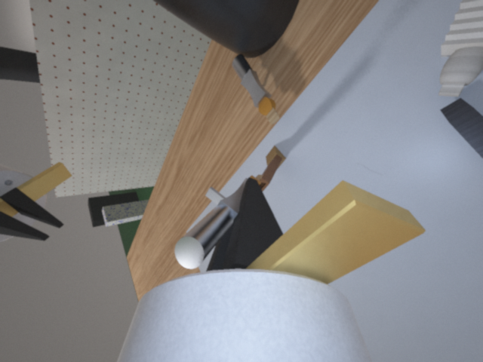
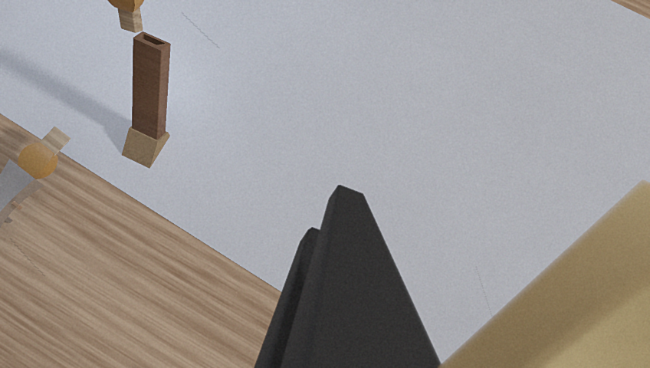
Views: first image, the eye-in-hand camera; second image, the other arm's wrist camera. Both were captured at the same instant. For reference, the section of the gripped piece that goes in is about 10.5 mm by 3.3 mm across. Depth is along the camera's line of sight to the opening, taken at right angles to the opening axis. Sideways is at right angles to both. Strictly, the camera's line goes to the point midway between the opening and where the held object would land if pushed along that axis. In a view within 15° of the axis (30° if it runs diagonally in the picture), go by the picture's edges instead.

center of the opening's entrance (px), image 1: (260,186)
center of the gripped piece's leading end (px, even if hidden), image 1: (257,179)
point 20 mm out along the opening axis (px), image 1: (252,201)
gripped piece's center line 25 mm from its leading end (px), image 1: (245,192)
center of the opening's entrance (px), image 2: (151,40)
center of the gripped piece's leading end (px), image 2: (130,29)
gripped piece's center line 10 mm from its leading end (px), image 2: (126,7)
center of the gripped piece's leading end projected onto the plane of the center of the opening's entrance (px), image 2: (130,39)
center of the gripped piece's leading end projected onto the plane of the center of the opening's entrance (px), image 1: (259,176)
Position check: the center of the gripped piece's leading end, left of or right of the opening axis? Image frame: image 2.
left
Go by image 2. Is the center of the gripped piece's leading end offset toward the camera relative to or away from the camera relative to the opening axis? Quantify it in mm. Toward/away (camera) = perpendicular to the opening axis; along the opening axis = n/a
1 mm toward
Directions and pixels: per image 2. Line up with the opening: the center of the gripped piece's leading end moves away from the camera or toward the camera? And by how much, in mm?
1 mm away
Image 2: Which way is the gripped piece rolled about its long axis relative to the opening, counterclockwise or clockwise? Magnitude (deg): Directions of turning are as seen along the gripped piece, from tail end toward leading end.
2.1° counterclockwise
